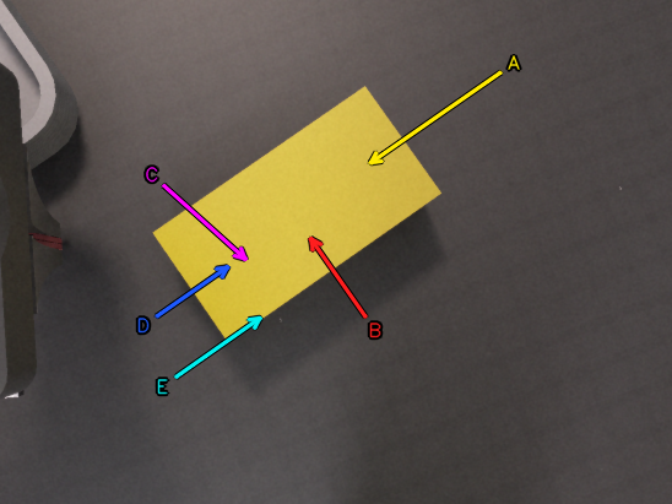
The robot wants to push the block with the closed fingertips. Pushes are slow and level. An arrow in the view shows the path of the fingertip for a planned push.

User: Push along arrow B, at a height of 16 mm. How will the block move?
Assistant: It slides along with almost no turn.
